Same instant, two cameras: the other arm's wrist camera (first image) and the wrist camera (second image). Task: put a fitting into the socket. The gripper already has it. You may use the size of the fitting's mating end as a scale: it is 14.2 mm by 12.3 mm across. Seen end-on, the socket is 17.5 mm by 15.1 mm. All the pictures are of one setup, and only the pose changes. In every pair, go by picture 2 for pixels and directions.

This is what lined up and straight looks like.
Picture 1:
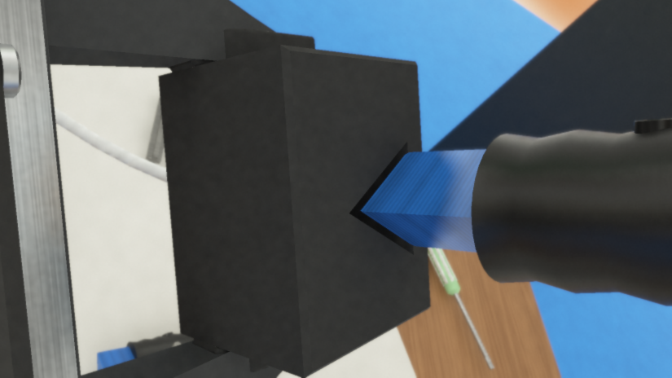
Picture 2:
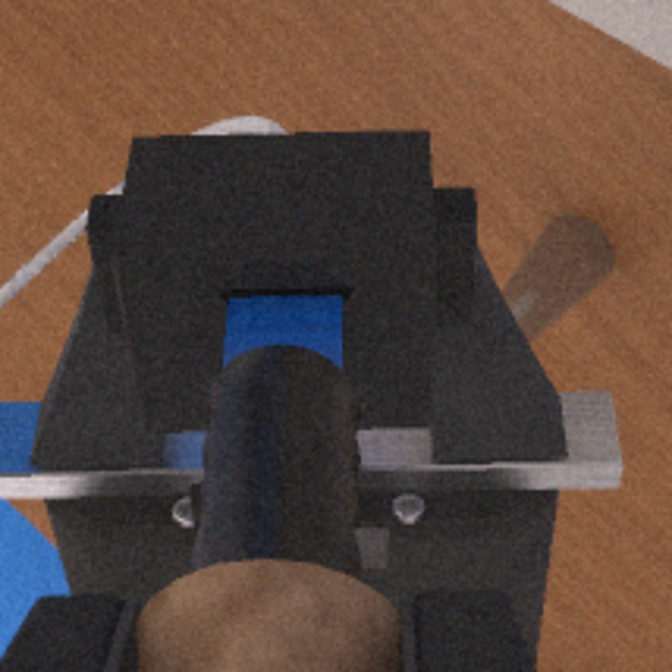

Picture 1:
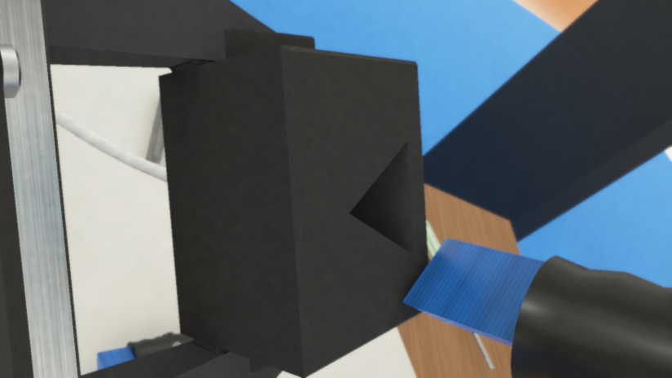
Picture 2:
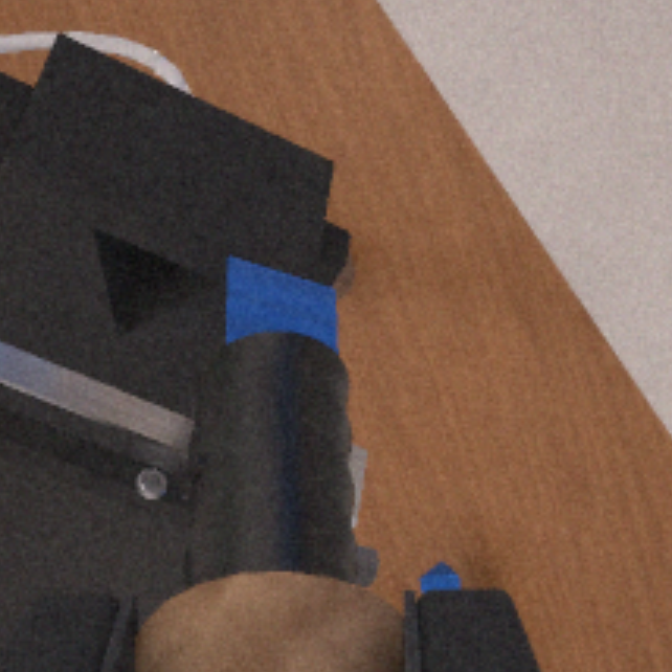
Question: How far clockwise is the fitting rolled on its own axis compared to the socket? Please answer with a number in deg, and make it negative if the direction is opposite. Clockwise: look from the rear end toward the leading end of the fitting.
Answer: -2
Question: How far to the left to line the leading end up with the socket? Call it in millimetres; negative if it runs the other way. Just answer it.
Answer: +15.3
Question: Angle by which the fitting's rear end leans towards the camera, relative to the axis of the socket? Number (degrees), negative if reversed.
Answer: -2
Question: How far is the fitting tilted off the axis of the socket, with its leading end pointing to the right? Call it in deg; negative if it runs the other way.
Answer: -8
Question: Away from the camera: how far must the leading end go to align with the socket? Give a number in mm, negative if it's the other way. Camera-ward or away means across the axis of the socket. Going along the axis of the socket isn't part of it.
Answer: +4.5

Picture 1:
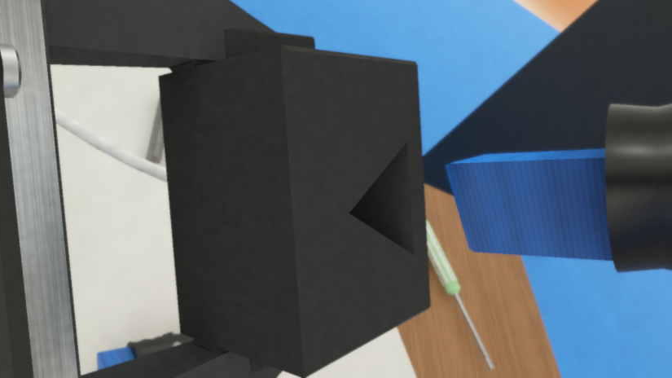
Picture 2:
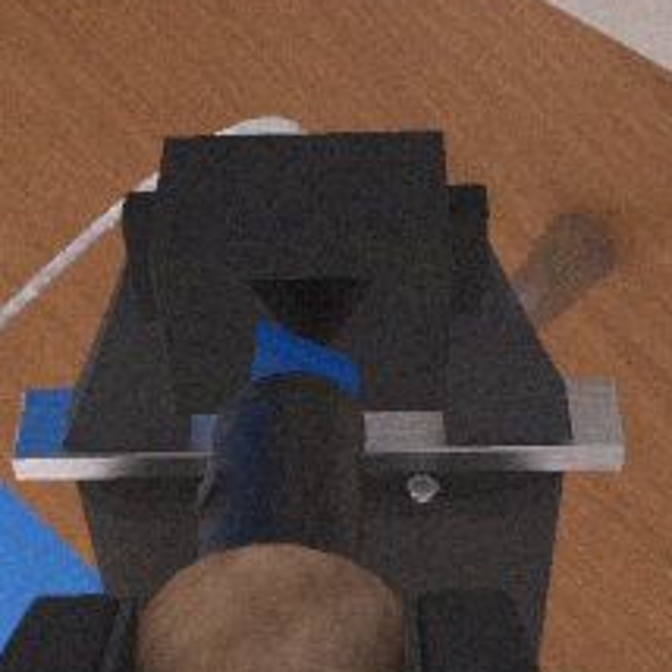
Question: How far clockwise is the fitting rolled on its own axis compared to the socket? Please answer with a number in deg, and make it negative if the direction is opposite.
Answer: +29
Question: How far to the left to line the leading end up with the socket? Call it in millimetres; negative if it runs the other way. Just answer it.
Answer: -2.1
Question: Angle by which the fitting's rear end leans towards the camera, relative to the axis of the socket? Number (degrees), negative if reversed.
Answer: +7
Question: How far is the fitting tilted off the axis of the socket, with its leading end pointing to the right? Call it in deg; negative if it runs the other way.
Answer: +1
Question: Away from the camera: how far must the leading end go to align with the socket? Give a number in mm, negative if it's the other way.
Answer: 0.0

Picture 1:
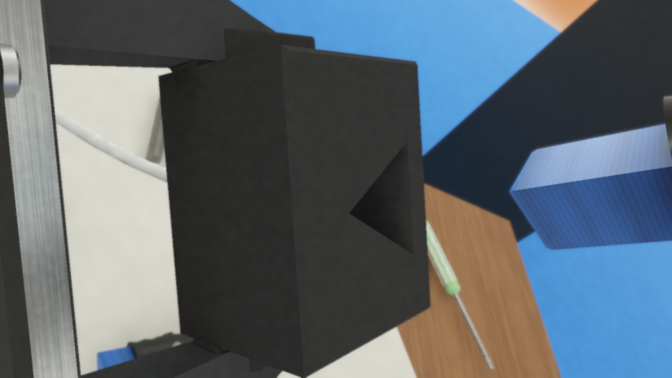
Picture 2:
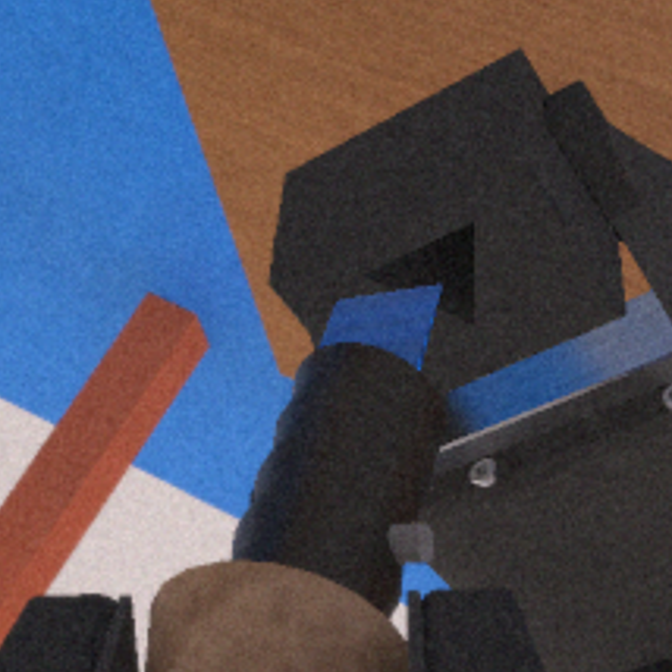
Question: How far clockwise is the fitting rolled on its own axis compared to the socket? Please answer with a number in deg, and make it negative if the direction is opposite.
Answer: +12
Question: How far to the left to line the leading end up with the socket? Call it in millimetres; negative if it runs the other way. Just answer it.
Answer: -4.5
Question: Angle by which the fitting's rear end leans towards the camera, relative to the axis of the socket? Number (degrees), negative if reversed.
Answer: -2
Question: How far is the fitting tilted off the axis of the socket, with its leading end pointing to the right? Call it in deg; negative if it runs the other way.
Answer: +10
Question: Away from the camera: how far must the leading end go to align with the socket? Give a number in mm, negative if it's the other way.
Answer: +6.3

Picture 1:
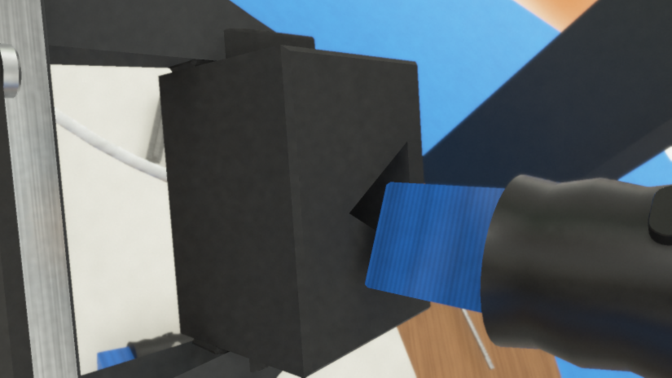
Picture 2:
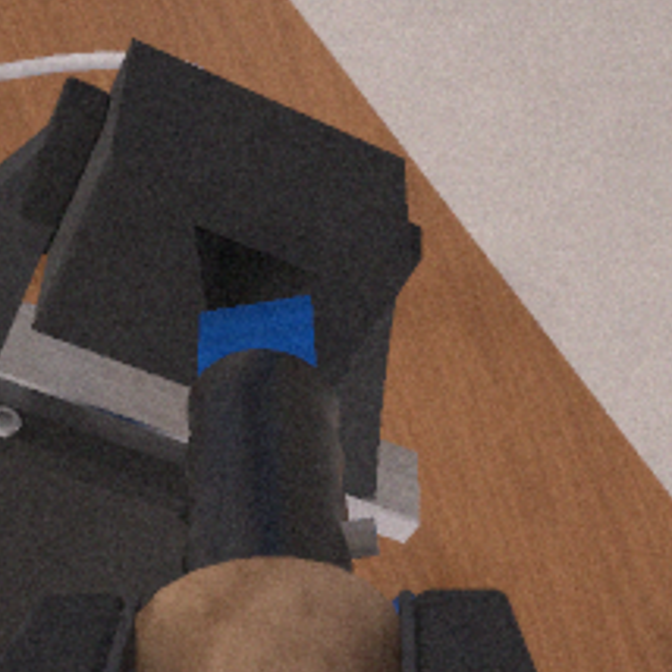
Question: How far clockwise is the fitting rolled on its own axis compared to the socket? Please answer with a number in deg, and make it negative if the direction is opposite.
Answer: -36
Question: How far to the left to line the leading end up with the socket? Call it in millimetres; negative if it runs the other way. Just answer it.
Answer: +2.7
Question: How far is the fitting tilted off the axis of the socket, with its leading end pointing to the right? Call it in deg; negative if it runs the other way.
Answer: -3
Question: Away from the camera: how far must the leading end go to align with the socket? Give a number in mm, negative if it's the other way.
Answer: -5.5
